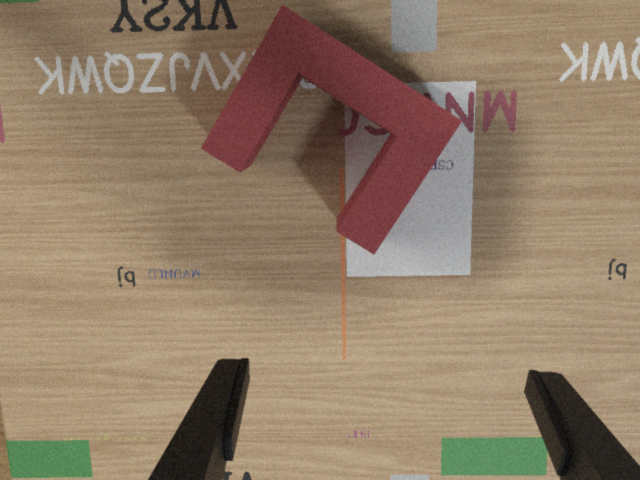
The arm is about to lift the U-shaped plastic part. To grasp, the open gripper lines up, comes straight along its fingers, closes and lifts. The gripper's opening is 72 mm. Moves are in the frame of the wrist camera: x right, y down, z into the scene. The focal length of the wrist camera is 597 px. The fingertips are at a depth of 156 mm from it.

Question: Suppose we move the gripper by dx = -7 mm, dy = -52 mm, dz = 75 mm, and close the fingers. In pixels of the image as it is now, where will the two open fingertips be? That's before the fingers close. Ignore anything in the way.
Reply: (253, 193) and (440, 200)

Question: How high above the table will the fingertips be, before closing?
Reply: 16 mm

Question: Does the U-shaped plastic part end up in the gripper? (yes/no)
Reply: yes
